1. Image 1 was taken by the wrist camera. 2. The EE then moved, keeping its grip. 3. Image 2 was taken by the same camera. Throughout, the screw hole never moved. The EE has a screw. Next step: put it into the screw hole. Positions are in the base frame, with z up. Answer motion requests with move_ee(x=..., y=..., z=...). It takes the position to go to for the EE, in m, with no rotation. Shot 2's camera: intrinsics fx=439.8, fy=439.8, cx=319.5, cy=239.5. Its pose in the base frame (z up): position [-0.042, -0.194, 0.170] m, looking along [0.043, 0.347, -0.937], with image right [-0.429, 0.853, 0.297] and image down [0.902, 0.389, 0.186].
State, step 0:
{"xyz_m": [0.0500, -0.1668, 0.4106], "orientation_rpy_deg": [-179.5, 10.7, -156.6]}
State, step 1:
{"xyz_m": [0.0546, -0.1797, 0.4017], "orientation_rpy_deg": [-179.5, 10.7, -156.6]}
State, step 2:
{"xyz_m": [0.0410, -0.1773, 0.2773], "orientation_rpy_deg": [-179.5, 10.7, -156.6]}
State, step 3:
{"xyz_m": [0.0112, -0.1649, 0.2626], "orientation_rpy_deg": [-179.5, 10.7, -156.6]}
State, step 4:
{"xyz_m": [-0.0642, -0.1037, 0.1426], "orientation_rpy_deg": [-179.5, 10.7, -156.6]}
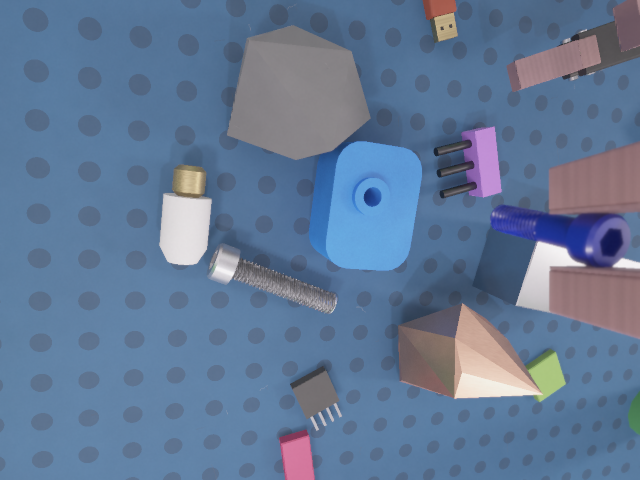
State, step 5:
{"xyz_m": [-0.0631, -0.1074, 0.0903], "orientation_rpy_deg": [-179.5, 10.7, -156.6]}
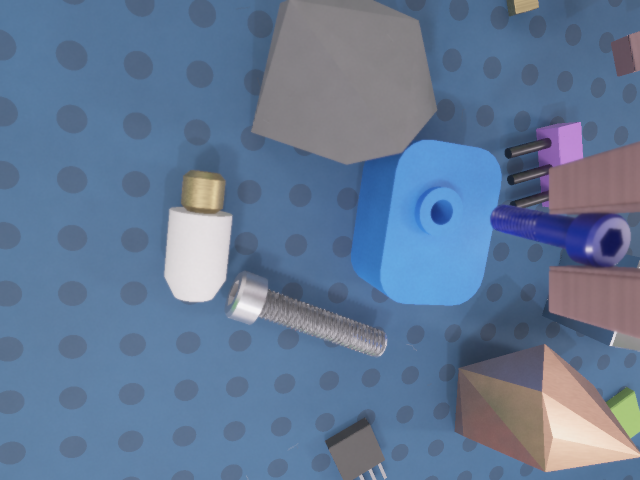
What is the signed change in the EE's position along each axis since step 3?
[-0.0743, 0.0575, -0.1723]
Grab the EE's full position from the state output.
[-0.0631, -0.1074, 0.0903]
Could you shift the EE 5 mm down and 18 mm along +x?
move_ee(x=-0.0451, y=-0.1074, z=0.0853)
